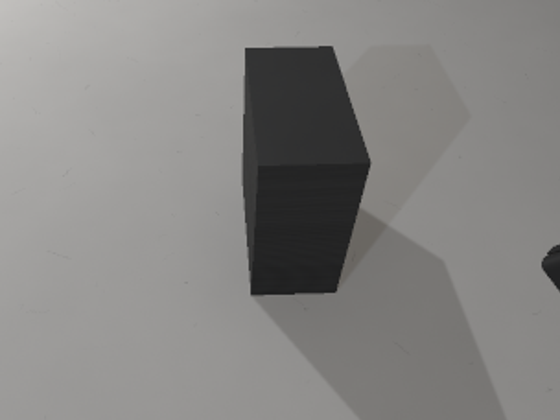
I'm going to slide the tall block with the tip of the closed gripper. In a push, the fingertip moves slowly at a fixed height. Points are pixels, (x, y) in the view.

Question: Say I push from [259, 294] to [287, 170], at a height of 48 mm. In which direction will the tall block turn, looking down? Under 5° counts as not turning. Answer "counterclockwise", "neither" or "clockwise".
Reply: neither
